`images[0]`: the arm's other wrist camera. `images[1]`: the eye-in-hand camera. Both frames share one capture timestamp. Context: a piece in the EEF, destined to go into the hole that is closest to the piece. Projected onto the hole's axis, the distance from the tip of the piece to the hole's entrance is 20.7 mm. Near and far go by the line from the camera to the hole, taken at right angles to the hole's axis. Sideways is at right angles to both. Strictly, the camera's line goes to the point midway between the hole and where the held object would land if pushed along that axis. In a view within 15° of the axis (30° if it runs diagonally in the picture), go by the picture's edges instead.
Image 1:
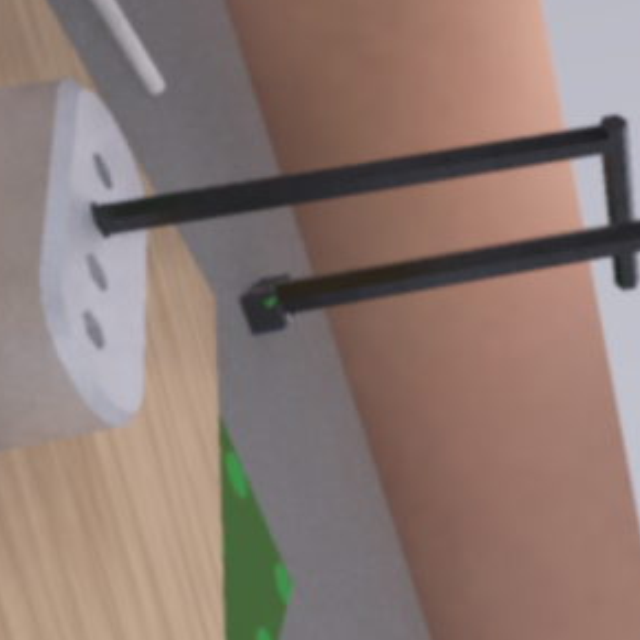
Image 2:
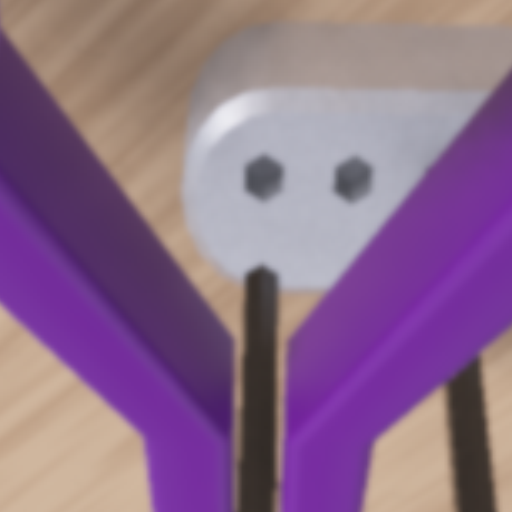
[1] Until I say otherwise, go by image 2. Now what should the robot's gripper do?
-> It's lined up and straight, so slide it straight in.
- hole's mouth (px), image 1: [93, 329]
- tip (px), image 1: [278, 298]
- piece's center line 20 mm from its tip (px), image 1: [448, 268]
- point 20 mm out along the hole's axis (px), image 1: [272, 298]
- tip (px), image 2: [261, 283]
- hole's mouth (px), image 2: [263, 178]
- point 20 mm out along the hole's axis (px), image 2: [261, 277]
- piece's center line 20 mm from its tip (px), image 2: [259, 397]
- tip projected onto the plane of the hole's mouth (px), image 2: [263, 180]
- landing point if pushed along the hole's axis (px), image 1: [94, 331]
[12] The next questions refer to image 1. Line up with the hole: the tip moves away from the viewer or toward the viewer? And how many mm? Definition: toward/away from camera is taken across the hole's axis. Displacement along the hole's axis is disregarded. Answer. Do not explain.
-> 0 mm
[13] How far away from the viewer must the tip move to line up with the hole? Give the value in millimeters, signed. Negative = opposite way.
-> 0
